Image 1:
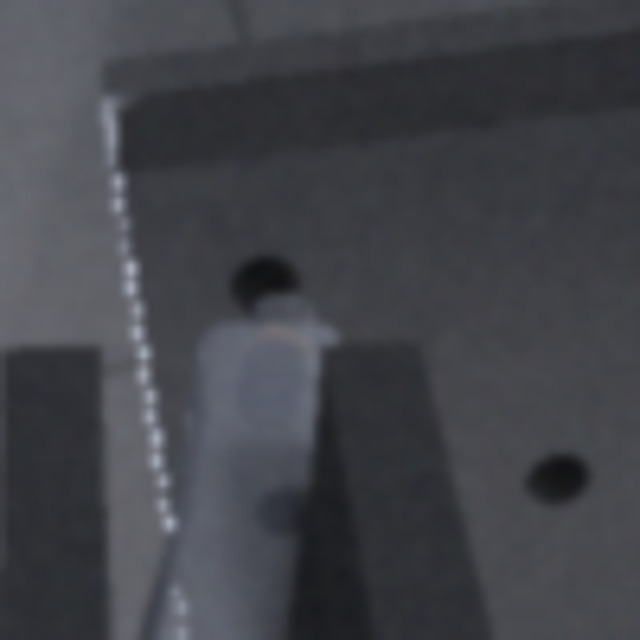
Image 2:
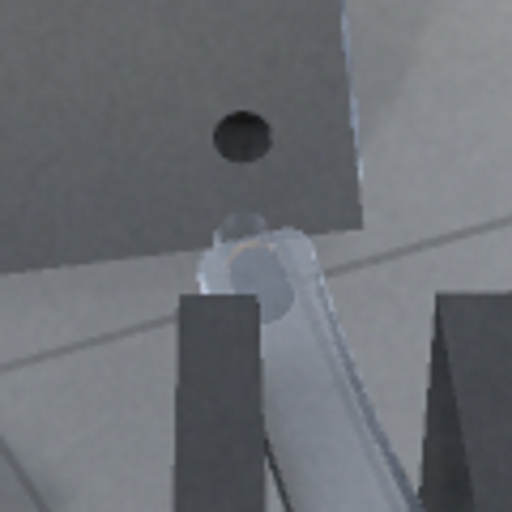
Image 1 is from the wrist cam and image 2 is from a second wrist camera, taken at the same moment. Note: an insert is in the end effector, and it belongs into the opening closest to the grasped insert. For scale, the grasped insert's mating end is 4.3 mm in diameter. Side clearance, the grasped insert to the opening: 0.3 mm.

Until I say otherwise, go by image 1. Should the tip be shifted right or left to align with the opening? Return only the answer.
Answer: Left
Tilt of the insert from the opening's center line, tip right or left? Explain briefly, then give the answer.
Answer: Tip at (284, 319)
30 mm back along its center line: (226, 612)
If it were straight, that would be at (334, 621)
The difference has a component of 104.5 px left
At about 18.03 px/mm, that's 104.5 / 18.03 = 5.8 mm
Its rear end leans asin(5.8 / 30) = 11° that way, so its tip points right
=> Right
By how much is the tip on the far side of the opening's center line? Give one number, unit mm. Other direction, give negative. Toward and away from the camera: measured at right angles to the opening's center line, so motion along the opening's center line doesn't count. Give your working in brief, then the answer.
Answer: Image 1: tip at (284, 319), opening at (264, 286)
Image 2: tip at (240, 233), opening at (242, 138)
Let g be the gap along the axis, d the offset away from image 1's camera, and s the offset to the right in image 1
s ≈ 1.0 mm
In image 1 it looks 2.4 mm out along the axis: 0.55 g + 0.84 d - 0.01 s = 2.4
In image 2 it looks 7.6 mm out along the axis: 0.49 g - 0.86 d + 0.14 s = 7.6
Solving: g = 9.4 mm, d = -3.3 mm
=> -3.3
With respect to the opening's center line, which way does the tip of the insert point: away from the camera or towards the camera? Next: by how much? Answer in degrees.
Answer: 3 degrees away
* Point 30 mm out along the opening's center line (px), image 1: (306, 558)
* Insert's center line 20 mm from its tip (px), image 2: (299, 381)
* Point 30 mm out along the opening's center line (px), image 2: (249, 349)
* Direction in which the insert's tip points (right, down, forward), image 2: [-0.23, -0.63, 0.74]
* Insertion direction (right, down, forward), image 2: [-0.03, -0.64, 0.77]
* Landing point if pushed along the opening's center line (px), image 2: (239, 173)
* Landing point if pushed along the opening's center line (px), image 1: (272, 244)
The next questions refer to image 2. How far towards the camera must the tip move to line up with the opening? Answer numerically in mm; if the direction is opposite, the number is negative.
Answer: 3.4
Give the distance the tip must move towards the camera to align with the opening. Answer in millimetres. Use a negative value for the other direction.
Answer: 3.4
